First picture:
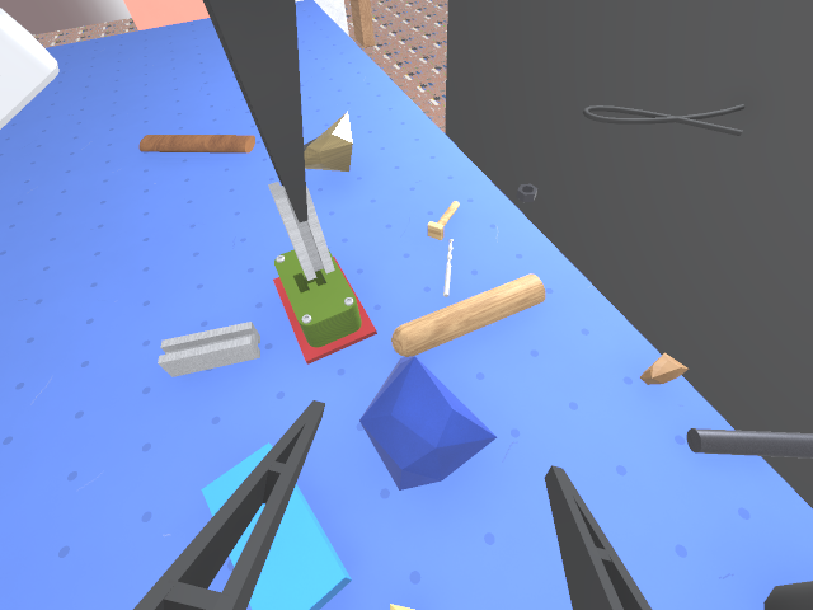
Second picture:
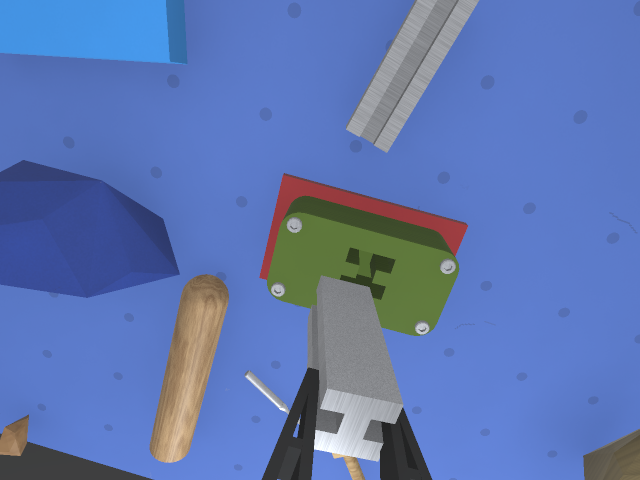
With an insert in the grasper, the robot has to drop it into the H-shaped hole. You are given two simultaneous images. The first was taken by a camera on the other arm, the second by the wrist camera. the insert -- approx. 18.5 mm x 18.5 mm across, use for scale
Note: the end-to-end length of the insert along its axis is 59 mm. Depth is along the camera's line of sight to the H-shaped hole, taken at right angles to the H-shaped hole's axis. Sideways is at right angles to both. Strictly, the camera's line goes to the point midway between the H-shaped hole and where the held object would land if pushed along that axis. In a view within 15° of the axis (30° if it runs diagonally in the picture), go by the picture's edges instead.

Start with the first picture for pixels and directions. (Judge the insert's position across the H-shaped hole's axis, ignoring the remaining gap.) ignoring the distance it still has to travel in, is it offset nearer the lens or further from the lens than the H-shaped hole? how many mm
nearer the lens, 8.7 mm
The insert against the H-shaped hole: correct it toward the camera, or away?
away
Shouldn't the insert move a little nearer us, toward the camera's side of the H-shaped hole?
No
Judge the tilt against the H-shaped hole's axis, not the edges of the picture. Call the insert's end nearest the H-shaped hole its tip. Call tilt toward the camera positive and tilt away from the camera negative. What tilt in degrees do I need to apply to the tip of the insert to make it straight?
-5°
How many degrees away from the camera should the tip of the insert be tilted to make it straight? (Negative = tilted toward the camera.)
5°
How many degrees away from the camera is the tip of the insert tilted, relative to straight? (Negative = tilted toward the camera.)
-5°
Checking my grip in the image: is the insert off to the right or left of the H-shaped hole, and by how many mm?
Right, 7.4 mm
